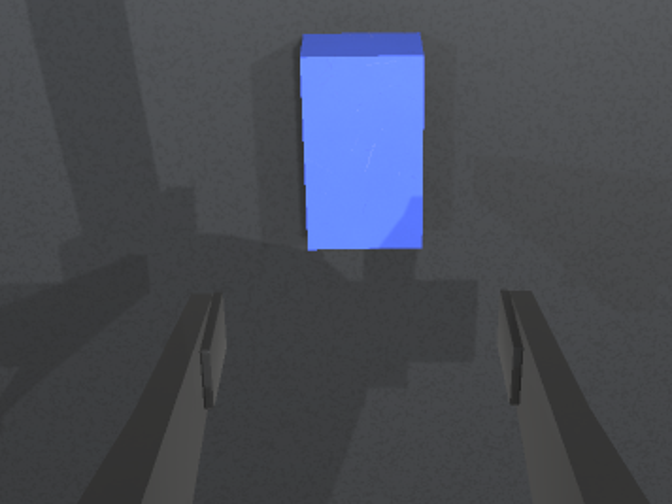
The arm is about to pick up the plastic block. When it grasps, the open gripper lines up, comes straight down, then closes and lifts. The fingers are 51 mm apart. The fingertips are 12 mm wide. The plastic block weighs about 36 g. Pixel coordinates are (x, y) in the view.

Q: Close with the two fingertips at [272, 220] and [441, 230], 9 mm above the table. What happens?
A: It's held firmly, and lifts cleanly.
